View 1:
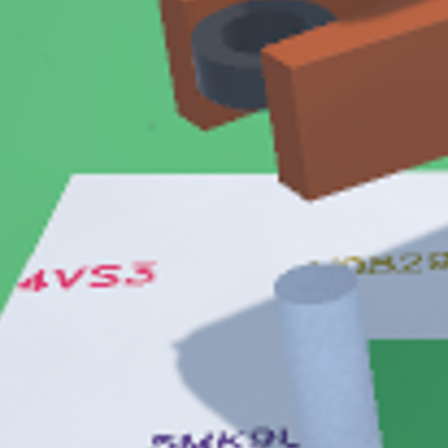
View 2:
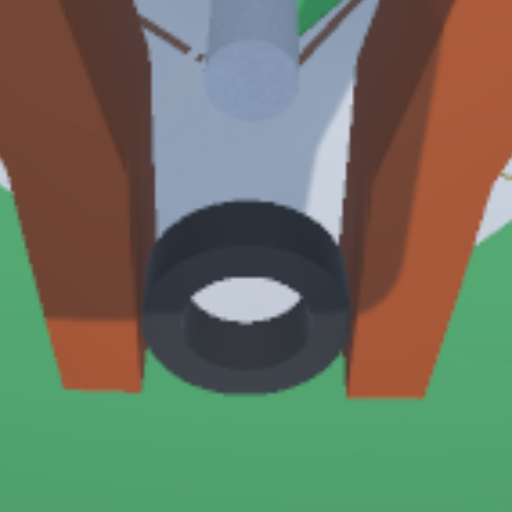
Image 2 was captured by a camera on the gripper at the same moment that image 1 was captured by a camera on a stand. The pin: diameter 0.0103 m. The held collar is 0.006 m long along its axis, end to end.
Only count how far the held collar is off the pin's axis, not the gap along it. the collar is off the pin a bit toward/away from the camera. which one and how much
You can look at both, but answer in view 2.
away, 1.8 mm
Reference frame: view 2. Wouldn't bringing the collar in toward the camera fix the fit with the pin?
Yes
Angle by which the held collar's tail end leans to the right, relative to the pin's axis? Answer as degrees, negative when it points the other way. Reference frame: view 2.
2
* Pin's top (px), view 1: (315, 283)
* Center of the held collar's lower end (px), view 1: (271, 77)
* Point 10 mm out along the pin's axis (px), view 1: (305, 212)
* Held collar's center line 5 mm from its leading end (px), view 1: (265, 39)
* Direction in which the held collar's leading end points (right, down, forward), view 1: [0.03, 0.81, 0.59]
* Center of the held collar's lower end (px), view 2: (246, 277)
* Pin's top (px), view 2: (251, 81)
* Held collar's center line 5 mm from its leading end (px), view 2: (246, 317)
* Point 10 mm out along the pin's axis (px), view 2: (250, 134)
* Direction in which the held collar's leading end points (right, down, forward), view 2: [-0.02, -0.64, 0.77]
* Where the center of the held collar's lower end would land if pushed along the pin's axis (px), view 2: (251, 96)
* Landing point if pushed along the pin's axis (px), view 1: (303, 288)
